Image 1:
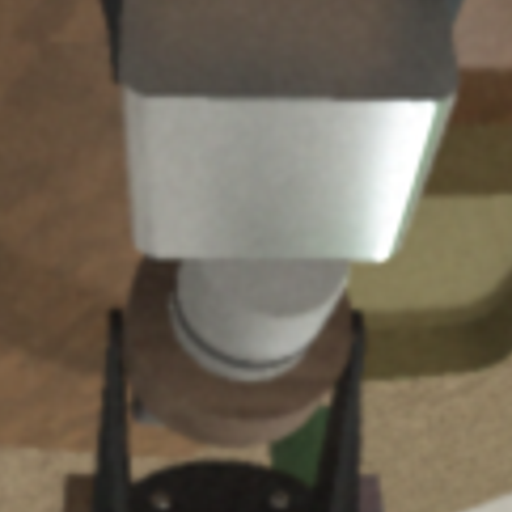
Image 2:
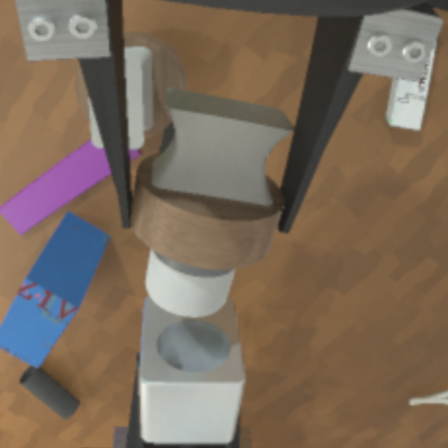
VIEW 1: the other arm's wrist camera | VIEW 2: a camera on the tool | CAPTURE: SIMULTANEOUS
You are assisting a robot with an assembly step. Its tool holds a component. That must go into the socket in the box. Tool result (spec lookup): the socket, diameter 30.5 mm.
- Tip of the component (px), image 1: (273, 246)
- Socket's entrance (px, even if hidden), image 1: (258, 142)
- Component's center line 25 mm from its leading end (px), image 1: (245, 306)
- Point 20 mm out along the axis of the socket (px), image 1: (250, 207)
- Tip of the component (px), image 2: (185, 290)
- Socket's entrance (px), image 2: (193, 344)
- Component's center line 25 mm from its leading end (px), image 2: (199, 232)
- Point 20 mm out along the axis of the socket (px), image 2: (196, 307)
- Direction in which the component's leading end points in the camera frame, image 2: [-0.15, 0.74, 0.66]
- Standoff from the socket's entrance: 30 mm
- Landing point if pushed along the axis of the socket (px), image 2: (182, 348)
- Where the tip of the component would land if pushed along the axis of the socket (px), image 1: (287, 154)
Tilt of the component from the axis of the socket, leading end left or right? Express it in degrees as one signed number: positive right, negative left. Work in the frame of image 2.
-8
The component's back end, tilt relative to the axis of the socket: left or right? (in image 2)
Right
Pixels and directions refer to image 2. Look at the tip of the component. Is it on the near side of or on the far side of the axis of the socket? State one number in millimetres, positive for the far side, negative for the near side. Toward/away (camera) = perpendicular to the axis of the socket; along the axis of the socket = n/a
-3
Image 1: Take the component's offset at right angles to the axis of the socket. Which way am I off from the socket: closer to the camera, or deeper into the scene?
Closer to the camera.
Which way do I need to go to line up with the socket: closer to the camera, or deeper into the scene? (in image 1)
Deeper into the scene.
